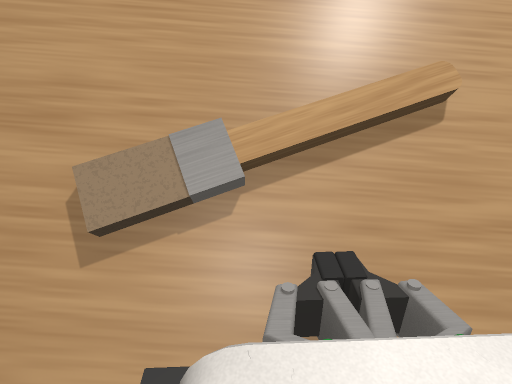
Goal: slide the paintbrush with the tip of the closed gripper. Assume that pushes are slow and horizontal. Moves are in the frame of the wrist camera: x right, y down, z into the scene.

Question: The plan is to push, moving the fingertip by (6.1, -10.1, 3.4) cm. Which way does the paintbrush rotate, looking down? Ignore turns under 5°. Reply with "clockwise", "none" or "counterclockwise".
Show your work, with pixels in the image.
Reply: The push goes from (331, 270) to (429, 65).
In the image, it goes mostly up.
The center of mass is at (258, 143).
The push's line passes right of the center of mass.
Pushing up, right of the center of mass, turns it counterclockwise.
Answer: counterclockwise
